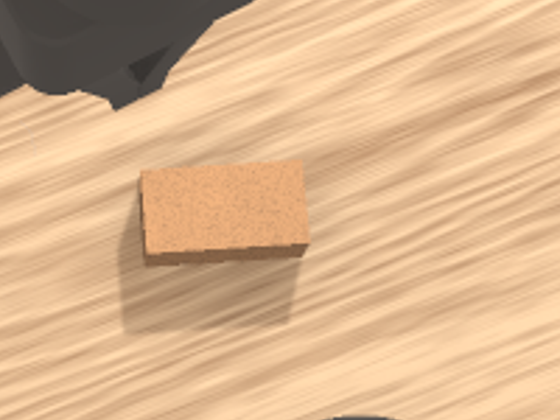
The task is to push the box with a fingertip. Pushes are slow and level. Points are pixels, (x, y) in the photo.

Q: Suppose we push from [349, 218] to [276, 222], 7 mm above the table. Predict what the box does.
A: It slides along with almost no turn.
